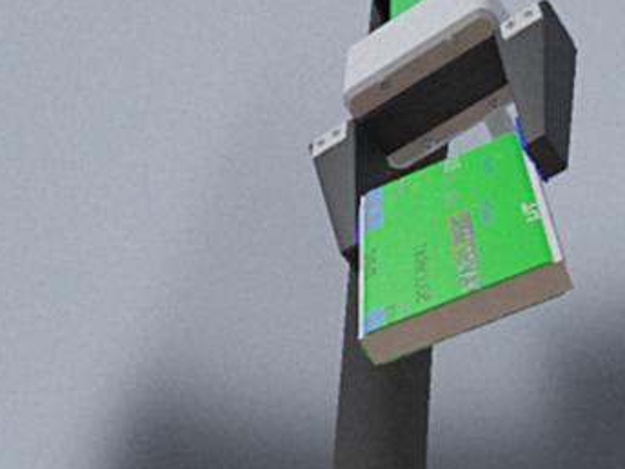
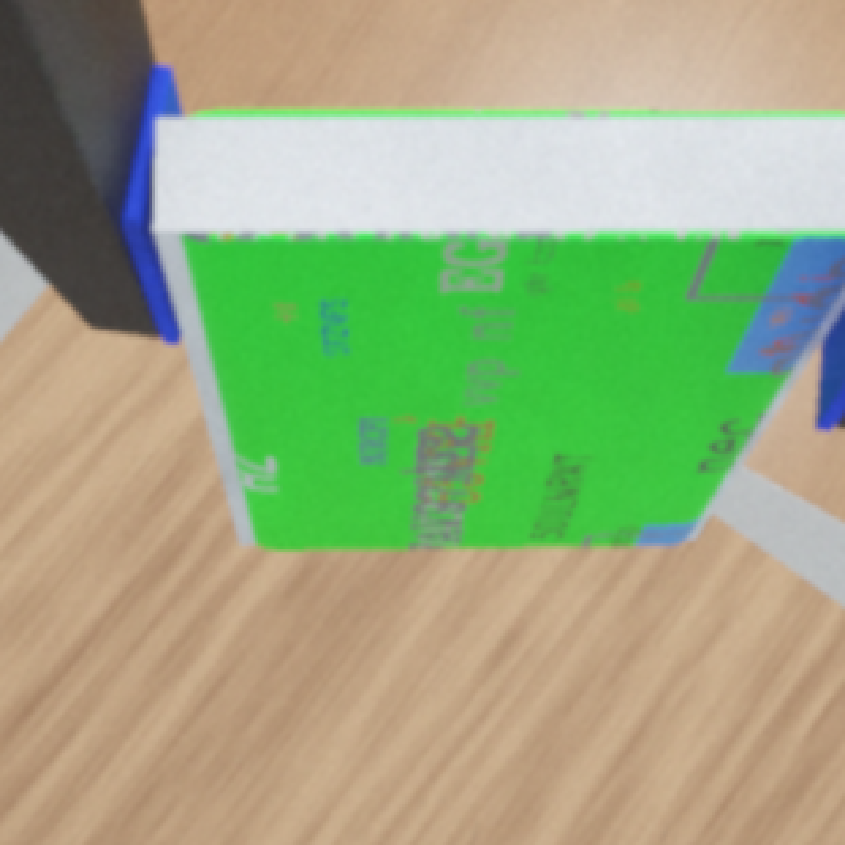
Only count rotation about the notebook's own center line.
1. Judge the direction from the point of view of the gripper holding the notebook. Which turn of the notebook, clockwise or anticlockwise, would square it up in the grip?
clockwise
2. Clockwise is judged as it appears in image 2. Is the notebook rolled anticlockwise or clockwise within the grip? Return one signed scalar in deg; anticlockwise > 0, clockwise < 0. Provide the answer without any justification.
9.1
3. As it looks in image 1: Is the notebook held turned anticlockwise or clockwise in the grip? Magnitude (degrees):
clockwise, 9.1°
